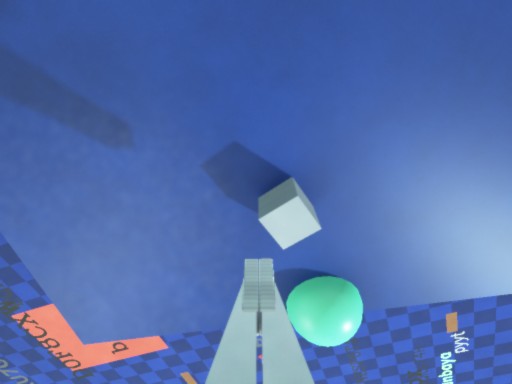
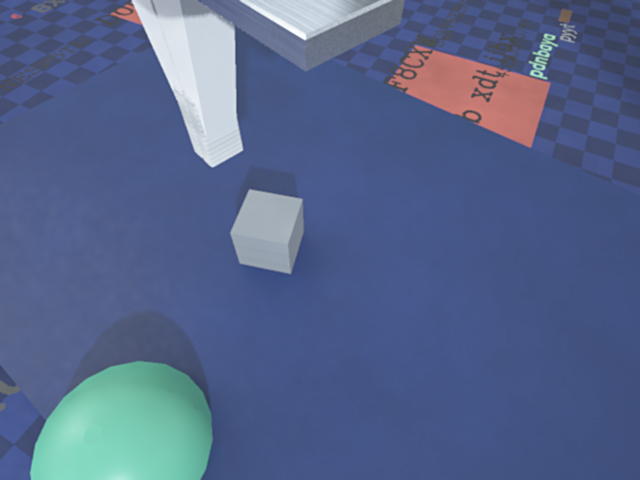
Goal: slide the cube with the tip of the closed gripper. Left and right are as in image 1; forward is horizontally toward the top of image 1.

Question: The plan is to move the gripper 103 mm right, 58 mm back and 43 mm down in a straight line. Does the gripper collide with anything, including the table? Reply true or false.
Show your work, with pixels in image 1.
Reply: Path of the gripper's tip: (258, 270) to (402, 290)
Height above the table: 56 mm to 13 mm
Nothing is in the way.
Answer: false
